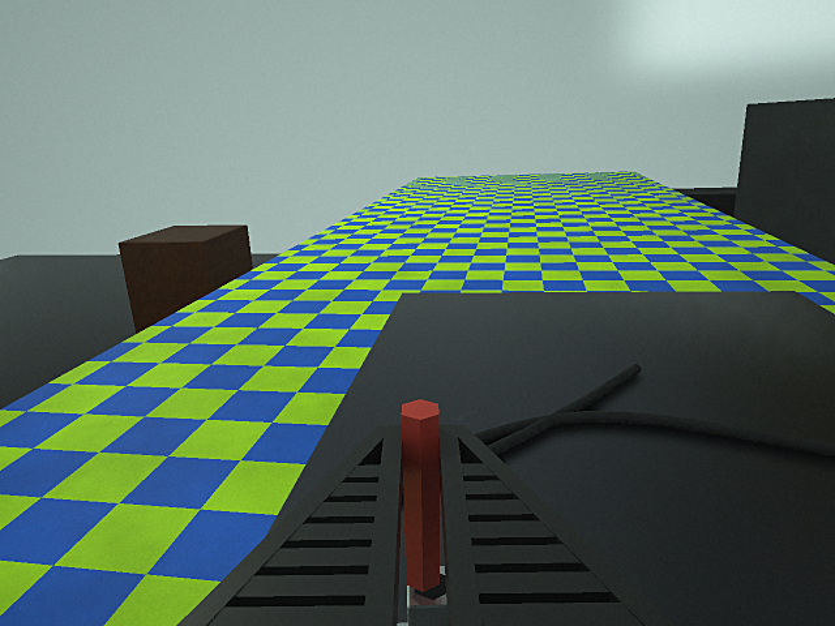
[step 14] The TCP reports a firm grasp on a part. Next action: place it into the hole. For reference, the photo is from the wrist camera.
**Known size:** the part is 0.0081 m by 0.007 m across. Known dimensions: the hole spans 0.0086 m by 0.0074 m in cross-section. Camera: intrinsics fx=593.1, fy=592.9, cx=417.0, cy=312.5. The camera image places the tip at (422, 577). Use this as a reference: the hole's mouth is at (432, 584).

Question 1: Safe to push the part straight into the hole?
Not yet. Move the part 2 mm right and 1 mm to the near side. Then slide it straight in.
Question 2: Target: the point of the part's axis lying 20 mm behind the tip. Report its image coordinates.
(421, 497)
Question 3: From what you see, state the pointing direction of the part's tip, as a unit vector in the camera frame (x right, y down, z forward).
[0.02, 0.94, 0.33]
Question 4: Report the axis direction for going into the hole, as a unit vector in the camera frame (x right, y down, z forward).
[0.04, 0.95, 0.30]
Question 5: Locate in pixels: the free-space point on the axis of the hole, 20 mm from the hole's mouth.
(428, 504)
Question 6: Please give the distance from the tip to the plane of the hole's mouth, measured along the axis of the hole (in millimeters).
1
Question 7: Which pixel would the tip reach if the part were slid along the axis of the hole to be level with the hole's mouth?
(423, 582)
